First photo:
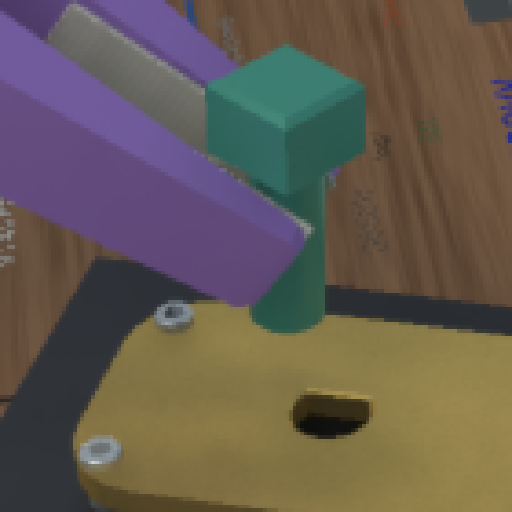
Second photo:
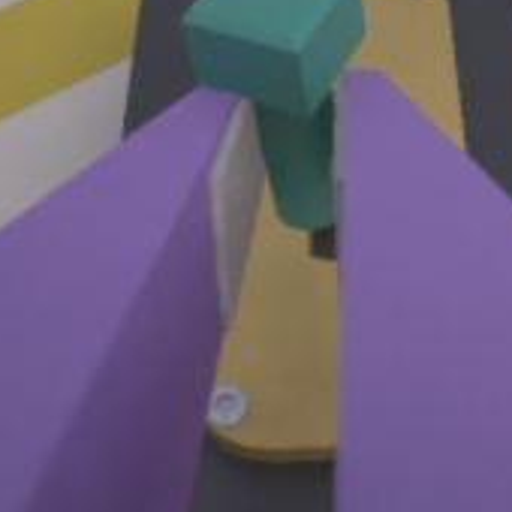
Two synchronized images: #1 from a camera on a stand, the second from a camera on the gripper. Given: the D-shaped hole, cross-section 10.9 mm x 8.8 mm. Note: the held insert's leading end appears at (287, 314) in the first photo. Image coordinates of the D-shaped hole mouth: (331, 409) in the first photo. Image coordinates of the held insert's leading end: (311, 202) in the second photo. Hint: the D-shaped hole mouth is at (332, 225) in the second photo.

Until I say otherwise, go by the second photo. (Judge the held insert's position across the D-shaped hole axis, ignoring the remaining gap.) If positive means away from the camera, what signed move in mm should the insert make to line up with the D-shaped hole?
+5.2 mm

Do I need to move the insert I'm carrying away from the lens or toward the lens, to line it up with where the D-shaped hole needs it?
I need to move it away from the lens.

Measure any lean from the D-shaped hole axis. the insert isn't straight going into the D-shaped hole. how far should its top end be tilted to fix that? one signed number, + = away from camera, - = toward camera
-4°

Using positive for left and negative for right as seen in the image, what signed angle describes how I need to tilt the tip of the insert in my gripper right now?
3°

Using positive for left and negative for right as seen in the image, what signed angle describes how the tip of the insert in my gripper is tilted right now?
-3°

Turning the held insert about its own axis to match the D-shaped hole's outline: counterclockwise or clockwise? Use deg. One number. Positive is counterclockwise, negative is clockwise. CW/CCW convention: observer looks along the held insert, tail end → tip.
27

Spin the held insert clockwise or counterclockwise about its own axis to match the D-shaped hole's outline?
counterclockwise
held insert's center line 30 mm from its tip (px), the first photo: (286, 127)
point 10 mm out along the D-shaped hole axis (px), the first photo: (324, 353)
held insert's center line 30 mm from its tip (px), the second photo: (279, 36)
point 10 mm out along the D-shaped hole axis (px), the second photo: (329, 186)
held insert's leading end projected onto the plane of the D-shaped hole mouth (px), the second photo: (317, 258)
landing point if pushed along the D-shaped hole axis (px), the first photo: (297, 394)

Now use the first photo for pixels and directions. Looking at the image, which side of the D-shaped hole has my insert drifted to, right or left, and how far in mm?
Left, 4.2 mm
